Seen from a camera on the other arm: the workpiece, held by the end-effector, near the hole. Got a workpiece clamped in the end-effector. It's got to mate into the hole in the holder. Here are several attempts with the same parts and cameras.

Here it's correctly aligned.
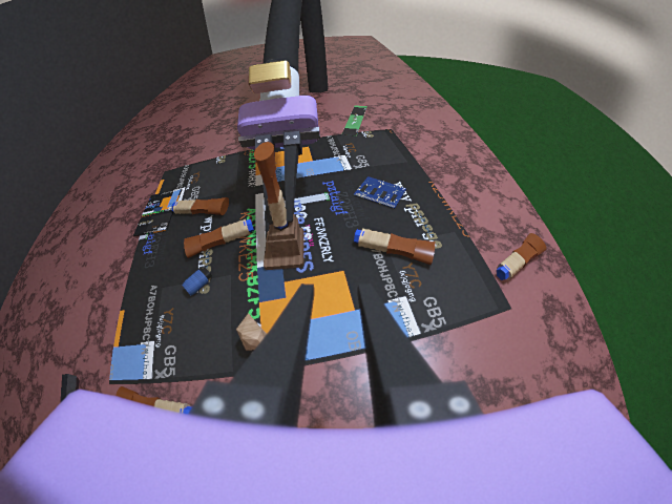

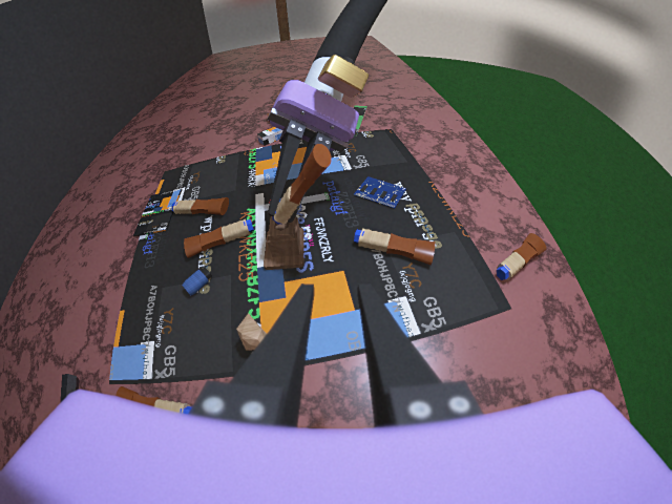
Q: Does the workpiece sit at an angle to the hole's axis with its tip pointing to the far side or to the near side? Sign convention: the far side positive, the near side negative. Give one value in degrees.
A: 14

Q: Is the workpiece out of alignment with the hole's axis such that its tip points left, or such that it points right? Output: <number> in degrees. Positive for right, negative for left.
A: -31

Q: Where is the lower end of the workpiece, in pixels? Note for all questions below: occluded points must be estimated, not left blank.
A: x=278, y=218

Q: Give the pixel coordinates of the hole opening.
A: x=281, y=224

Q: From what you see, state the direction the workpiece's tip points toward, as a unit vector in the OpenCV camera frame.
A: [-0.52, 0.51, 0.69]

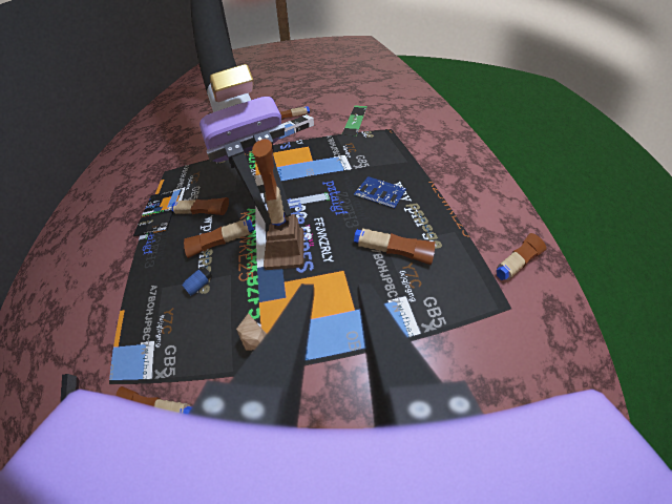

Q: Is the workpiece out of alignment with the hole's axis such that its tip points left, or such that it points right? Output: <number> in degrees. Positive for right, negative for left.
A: -1

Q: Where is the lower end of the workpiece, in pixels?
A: x=278, y=220

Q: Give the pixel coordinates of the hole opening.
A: x=281, y=224

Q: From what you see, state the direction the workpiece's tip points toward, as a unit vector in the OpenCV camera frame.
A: [0.03, 0.64, 0.77]
